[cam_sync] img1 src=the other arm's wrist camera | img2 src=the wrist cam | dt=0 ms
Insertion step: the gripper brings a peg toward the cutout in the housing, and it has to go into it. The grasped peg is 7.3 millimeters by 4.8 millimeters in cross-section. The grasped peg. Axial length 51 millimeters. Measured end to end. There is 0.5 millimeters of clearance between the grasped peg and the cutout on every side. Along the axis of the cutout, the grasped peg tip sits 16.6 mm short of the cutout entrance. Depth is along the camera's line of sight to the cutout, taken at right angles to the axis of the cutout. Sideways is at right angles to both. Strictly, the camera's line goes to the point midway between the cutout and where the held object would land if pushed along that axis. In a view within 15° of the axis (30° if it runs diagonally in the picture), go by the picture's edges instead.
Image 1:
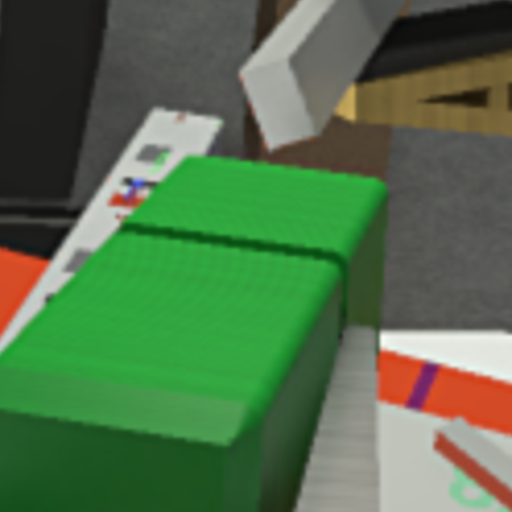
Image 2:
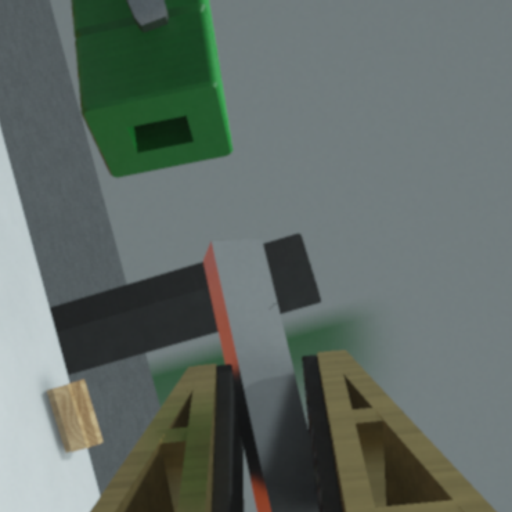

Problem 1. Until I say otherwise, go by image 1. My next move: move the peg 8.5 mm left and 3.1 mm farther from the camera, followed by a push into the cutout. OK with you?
No. That move goes the wrong way. Swing the peg's rear end 3° farther from the camera, pivoting on its tip. Roll it 23° counterclockwise, as seen from its rear end. Shift the peg 8.5 mm right and 3.1 mm farther from the camera. Then guide it straight in.

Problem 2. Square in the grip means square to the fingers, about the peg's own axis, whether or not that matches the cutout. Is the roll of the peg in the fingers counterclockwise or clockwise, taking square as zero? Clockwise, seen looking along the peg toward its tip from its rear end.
Clockwise

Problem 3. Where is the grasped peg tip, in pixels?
(278, 105)

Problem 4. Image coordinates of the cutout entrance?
(278, 284)

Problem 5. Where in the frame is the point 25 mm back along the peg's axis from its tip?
(353, 3)

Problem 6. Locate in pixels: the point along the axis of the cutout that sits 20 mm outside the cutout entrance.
(346, 176)

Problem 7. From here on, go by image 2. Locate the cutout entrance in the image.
(161, 134)

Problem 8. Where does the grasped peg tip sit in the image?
(232, 249)

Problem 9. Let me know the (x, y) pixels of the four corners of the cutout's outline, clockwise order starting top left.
(126, 127), (186, 115), (194, 141), (137, 153)

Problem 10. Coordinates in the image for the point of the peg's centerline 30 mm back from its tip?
(278, 451)

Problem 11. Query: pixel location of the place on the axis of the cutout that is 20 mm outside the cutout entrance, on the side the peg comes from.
(177, 260)

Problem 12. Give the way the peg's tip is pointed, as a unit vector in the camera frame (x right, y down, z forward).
[-0.20, -0.92, 0.34]

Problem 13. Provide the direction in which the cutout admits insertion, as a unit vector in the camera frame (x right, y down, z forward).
[-0.13, -0.94, 0.33]

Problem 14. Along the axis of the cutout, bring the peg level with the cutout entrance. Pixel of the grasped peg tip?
(216, 149)

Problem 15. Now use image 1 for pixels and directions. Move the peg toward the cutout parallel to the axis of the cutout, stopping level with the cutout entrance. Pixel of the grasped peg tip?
(210, 183)
